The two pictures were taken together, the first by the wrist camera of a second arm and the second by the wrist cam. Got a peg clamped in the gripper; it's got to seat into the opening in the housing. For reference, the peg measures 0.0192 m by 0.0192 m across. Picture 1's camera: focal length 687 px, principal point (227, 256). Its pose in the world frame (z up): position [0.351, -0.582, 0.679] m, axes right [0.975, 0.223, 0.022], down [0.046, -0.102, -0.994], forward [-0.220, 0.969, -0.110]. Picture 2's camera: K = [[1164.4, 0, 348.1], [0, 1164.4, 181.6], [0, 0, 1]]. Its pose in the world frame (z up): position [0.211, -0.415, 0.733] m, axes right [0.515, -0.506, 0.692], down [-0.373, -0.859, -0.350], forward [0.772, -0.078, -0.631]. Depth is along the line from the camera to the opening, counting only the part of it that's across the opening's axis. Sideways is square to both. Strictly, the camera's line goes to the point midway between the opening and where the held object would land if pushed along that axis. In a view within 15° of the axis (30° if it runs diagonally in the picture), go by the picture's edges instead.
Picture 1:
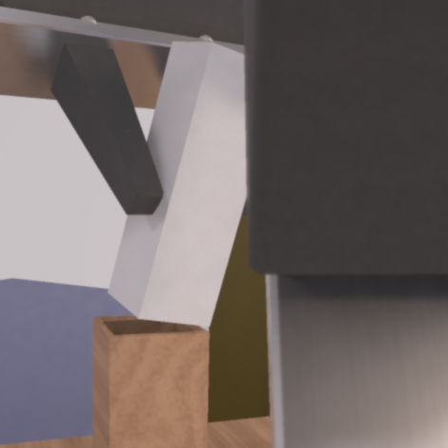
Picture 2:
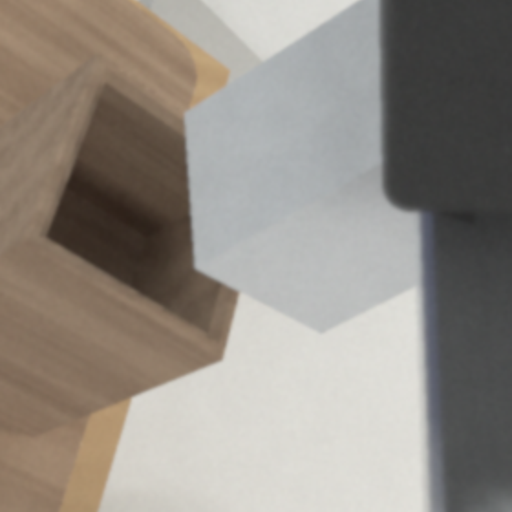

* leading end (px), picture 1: (157, 309)
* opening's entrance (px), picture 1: (148, 323)
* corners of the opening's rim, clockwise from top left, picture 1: (102, 317), (175, 314), (198, 329), (117, 334)
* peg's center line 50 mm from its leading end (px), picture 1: (212, 108)
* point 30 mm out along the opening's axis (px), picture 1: (149, 206)
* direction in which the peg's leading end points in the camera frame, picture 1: [-0.27, 0.95, 0.14]
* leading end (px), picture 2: (253, 224)
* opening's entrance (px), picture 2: (161, 203)
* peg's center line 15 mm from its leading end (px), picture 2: (367, 158)
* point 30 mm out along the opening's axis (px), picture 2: (364, 87)
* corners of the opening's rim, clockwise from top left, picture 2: (110, 78), (254, 178), (213, 331), (50, 233)
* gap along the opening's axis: 5.2 mm
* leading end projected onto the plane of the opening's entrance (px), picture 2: (222, 240)
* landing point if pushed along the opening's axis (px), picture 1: (157, 330)
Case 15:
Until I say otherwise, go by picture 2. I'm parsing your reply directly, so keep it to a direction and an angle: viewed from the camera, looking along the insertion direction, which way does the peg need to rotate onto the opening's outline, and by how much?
clockwise 12.0°
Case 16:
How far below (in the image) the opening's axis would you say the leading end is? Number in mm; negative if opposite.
+6.4
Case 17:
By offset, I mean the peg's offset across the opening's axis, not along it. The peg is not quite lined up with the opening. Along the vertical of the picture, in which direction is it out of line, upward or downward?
Downward
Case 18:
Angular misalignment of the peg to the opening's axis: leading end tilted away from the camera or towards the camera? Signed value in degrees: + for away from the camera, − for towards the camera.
-14.4
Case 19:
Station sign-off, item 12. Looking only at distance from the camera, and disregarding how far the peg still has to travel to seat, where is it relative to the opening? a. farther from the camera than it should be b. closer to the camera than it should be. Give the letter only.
a
